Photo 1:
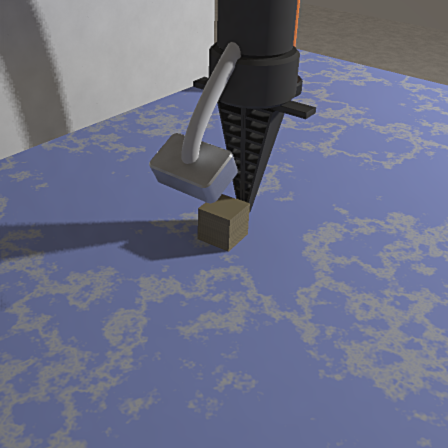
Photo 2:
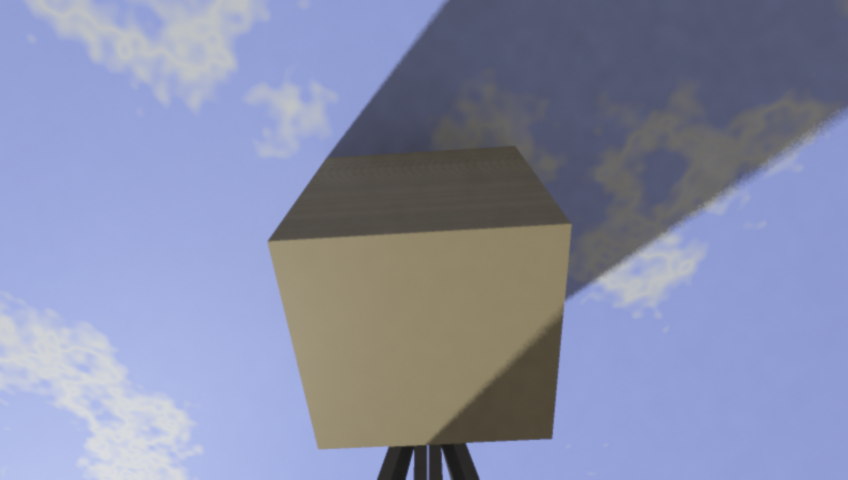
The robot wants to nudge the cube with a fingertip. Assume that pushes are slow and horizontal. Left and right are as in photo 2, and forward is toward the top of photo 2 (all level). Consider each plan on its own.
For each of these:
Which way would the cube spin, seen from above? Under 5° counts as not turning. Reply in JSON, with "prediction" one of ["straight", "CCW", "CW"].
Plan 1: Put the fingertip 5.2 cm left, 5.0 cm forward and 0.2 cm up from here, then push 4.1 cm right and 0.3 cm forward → {"prediction": "CW"}
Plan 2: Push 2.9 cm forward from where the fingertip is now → {"prediction": "straight"}
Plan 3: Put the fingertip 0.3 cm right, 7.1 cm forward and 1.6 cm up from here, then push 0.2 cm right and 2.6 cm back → {"prediction": "CW"}
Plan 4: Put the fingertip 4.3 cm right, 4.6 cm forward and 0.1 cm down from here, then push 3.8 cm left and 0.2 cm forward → {"prediction": "CCW"}
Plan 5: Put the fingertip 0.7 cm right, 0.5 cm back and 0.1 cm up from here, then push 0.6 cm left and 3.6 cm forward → {"prediction": "straight"}
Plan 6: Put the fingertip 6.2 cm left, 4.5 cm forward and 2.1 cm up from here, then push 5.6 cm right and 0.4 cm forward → {"prediction": "CW"}
